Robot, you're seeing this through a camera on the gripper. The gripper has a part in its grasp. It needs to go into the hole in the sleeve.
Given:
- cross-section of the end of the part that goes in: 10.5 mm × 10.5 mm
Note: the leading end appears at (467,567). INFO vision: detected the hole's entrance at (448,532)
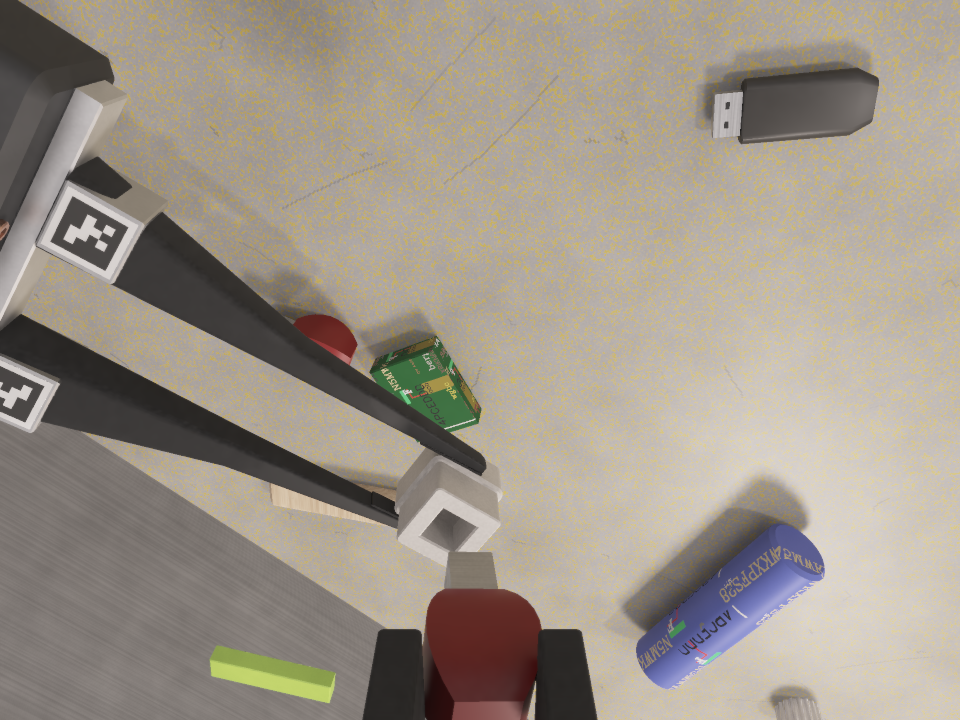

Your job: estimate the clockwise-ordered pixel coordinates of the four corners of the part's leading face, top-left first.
(449,551), (490,552), (485,583), (445,582)
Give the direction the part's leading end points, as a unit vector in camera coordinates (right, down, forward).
[-0.10, -0.46, 0.88]
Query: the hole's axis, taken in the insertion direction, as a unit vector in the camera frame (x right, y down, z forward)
[-0.04, -0.42, 0.91]
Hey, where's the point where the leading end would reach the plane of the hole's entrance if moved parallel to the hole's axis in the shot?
(465,511)
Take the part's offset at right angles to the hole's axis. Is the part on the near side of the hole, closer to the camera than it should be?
Yes
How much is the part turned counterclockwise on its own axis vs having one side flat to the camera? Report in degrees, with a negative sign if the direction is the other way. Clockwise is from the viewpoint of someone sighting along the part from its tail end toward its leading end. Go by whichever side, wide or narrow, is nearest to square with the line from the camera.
-12
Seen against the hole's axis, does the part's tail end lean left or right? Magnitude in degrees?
Right, 4°
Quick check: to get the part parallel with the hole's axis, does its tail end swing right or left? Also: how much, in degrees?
Left, 4°
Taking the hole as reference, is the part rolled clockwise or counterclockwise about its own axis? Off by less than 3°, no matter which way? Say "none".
Counterclockwise
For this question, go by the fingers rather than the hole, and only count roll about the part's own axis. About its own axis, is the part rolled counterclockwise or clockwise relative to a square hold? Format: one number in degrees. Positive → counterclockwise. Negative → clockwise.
-7
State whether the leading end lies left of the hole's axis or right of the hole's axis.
Right
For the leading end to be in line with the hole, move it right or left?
Left
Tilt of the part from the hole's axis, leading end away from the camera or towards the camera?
Towards
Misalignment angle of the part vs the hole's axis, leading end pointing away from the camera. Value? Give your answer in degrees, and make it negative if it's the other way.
-3
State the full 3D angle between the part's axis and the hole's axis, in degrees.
4°
